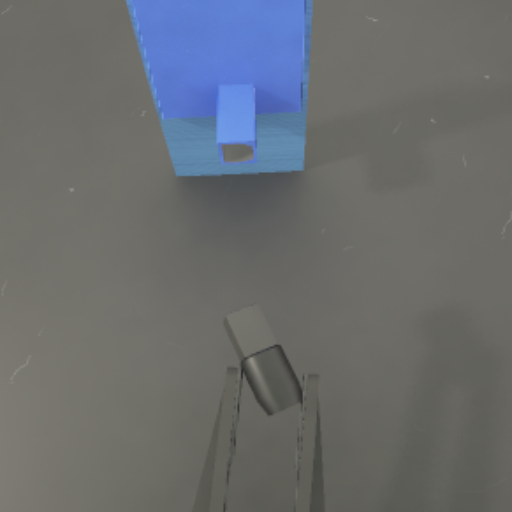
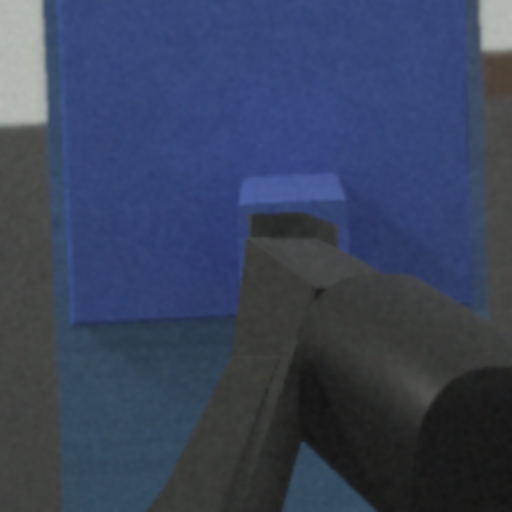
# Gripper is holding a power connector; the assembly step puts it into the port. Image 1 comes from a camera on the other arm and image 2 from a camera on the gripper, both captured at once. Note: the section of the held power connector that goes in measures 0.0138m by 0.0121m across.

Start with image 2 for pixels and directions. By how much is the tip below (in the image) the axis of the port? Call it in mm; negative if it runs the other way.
-8.5

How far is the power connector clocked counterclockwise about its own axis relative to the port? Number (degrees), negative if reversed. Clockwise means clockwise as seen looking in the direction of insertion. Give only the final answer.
-8.2

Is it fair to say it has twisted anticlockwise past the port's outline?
No

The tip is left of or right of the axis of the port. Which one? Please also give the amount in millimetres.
left, 0.5 mm

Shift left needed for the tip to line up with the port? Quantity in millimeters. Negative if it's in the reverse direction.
-0.5

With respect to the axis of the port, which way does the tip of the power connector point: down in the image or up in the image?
up

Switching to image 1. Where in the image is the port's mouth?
[237, 153]

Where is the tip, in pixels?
[240, 312]

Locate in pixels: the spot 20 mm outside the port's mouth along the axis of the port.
[238, 196]

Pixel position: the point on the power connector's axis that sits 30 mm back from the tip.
[277, 391]

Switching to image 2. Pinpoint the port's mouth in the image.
[294, 261]

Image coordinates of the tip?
[295, 308]

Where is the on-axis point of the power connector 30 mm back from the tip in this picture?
[445, 422]

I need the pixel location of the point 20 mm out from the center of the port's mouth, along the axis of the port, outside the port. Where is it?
[296, 290]

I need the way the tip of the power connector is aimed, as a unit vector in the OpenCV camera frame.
[-0.49, -0.16, 0.86]

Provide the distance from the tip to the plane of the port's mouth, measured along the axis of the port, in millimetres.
70.0 mm

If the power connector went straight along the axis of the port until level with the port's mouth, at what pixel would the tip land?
[290, 202]

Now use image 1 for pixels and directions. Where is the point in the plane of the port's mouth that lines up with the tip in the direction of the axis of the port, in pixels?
[235, 141]
